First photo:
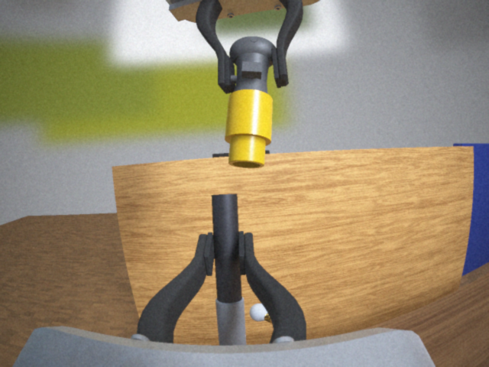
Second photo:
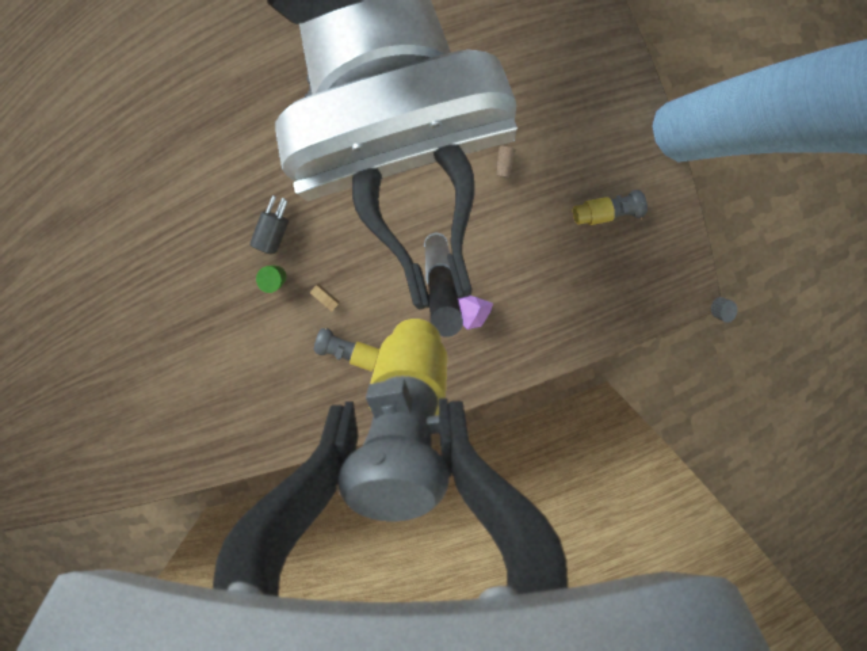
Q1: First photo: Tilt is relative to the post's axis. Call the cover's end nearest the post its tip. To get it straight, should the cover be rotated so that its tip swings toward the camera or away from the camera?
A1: Away from the camera
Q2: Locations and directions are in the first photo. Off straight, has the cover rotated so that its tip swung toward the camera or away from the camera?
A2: Toward the camera
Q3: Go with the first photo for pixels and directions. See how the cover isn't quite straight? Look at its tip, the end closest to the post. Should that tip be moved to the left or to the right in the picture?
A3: Right
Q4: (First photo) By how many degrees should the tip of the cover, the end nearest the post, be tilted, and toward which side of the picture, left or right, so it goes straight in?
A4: 6° to the right
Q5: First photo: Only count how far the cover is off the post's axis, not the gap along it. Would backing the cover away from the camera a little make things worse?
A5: No
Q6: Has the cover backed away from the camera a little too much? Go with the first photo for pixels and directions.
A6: No
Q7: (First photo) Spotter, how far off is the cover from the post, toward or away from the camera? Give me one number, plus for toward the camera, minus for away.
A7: +2.9 mm
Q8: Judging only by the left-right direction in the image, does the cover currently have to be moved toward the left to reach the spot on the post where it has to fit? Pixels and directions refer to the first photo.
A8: Yes
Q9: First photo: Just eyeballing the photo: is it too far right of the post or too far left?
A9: It's too far right.
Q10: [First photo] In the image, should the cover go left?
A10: Yes
